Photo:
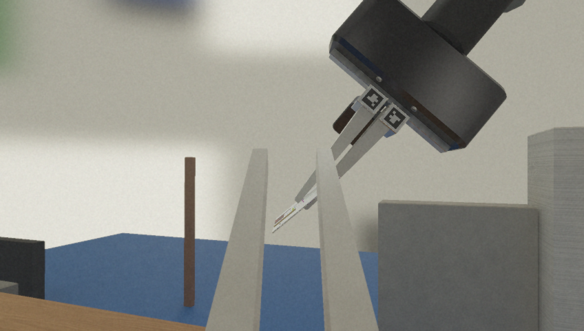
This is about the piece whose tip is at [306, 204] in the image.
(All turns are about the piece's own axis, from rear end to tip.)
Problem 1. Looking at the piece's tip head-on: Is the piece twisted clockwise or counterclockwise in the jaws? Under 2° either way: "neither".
clockwise
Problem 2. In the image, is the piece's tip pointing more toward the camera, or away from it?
toward
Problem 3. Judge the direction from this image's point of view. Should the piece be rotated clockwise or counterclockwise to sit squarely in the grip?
counterclockwise
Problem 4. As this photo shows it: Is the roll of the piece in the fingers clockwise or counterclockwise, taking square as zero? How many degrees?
clockwise, 10°
